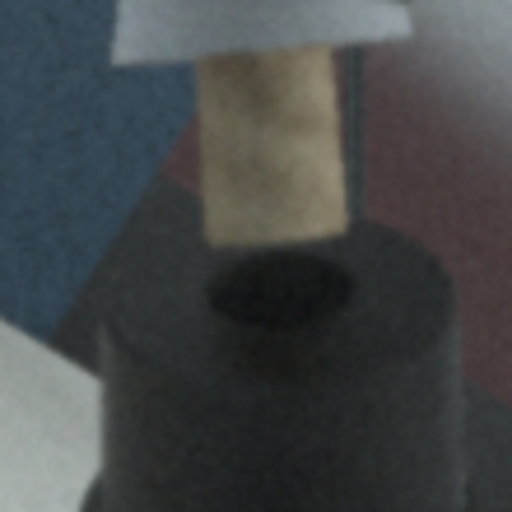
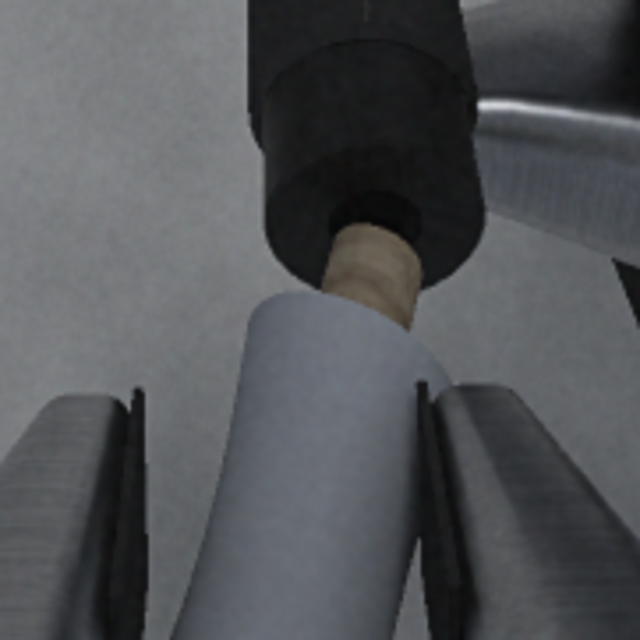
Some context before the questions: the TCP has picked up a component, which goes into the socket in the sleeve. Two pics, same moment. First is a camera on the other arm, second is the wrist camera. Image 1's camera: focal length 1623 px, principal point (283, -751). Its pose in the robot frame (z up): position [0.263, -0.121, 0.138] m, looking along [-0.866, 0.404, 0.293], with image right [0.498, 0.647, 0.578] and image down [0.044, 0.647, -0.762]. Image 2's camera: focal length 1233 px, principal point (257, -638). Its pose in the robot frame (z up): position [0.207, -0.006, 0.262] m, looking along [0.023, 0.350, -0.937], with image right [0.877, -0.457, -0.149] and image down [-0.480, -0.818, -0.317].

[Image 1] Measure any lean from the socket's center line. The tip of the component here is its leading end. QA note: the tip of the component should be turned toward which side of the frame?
Left
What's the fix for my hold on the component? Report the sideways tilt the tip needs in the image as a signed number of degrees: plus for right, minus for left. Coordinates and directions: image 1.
-4°
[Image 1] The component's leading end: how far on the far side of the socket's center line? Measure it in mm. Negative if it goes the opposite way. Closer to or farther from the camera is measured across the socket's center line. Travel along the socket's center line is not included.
0.0
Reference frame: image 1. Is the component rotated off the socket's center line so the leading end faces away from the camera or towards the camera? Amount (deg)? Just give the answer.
towards, 20 degrees
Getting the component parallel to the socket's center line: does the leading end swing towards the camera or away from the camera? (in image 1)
away
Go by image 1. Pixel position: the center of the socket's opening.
(279, 287)
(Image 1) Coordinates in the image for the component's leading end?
(276, 236)
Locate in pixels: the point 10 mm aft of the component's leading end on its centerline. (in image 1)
(263, 58)
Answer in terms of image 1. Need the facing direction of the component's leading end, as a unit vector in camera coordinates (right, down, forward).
[0.09, 0.88, -0.46]
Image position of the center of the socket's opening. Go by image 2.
(375, 225)
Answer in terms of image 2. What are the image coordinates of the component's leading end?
(378, 256)
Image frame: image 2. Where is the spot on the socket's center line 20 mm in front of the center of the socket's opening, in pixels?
(399, 460)
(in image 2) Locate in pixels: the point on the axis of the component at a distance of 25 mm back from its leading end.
(301, 568)
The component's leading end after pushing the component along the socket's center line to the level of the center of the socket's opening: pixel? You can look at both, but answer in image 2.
(375, 225)
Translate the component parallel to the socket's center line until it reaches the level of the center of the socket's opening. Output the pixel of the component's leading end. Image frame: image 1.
(277, 288)
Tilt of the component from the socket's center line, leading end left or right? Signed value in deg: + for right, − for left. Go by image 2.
+20
